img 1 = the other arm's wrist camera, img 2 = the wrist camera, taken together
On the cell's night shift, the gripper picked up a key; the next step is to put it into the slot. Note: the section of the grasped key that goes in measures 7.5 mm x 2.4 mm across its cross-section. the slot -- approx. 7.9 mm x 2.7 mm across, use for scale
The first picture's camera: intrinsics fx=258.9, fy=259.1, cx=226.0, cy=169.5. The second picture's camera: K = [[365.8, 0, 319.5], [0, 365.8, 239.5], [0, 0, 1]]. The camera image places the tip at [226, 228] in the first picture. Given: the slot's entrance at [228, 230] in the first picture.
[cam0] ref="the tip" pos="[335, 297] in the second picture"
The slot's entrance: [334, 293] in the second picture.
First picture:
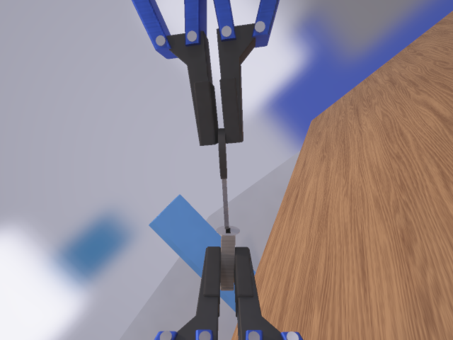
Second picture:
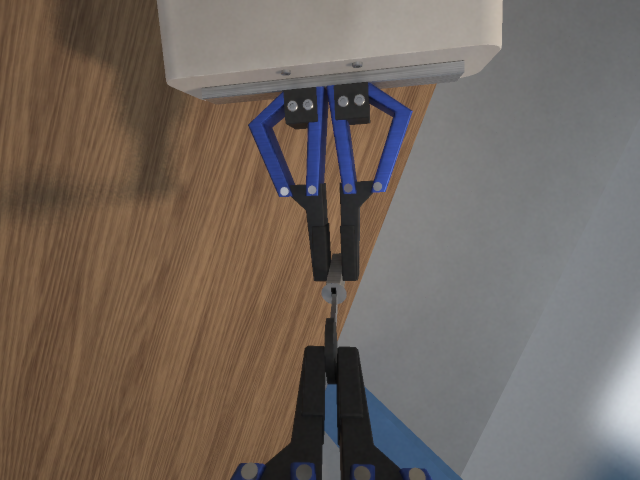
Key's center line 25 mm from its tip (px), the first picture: [224, 186]
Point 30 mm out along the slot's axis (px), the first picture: [229, 178]
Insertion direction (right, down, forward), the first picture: [-0.02, 0.98, 0.19]
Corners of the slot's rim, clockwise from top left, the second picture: [330, 287], [335, 287], [337, 299], [332, 299]
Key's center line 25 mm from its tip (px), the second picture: [333, 324]
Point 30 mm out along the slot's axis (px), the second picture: [327, 331]
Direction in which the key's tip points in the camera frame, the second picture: [0.07, -0.37, 0.93]
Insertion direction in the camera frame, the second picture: [0.14, -0.45, 0.88]
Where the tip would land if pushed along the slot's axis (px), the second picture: [335, 296]
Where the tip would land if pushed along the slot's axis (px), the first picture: [226, 229]
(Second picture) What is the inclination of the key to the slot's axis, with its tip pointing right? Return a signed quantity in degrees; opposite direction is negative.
-3
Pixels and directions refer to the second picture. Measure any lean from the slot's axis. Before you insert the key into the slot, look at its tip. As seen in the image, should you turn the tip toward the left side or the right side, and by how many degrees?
The right side, 3 degrees
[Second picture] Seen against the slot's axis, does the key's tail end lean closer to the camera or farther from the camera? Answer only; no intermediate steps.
Closer
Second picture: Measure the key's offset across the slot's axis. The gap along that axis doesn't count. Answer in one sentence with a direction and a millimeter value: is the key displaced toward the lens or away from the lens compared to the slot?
It is displaced 2 mm away from the lens.
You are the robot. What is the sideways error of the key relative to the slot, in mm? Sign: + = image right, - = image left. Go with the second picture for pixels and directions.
+1 mm
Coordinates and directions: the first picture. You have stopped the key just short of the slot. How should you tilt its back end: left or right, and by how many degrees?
Right, 4°
